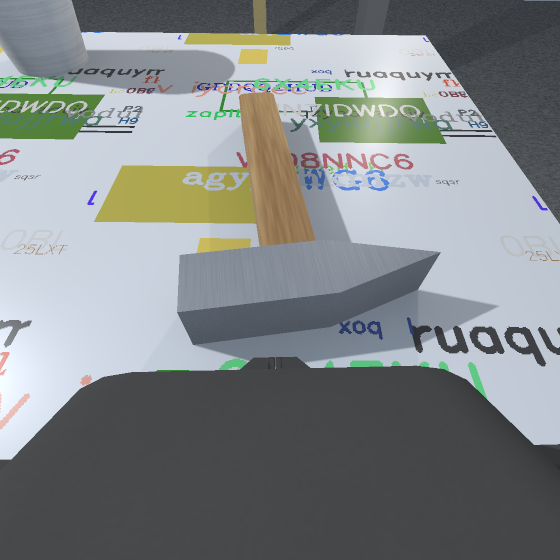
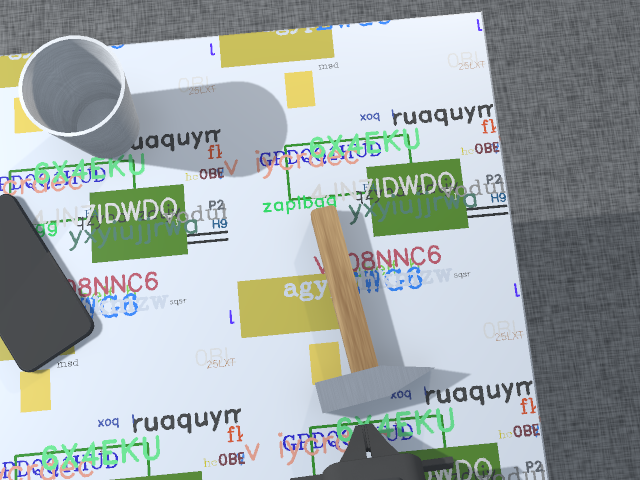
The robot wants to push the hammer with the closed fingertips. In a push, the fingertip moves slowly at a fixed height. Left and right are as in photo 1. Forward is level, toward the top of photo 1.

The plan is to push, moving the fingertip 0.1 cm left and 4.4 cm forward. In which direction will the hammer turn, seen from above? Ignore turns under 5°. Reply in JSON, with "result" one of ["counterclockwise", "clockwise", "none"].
{"result": "clockwise"}
